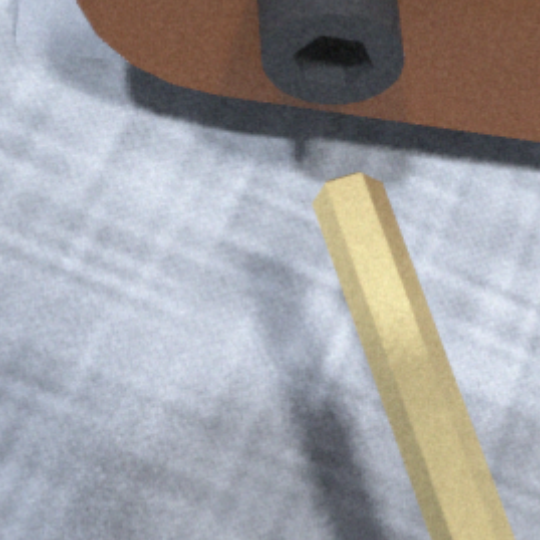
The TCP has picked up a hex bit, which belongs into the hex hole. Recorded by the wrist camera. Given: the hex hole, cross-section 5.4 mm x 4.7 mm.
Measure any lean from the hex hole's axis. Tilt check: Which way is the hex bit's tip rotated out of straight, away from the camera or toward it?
The tip is rotated 4.8° toward the camera.
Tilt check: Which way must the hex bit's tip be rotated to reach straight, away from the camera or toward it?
The tip must be rotated 4.8° away from the camera.
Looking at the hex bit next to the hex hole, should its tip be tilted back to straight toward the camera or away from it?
Its tip should be tilted back away from the camera.
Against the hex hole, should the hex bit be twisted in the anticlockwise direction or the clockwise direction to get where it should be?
clockwise
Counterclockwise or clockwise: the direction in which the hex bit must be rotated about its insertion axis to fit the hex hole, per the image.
clockwise
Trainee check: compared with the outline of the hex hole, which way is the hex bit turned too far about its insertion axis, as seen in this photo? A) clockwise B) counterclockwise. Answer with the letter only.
B
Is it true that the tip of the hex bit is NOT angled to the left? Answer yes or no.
no
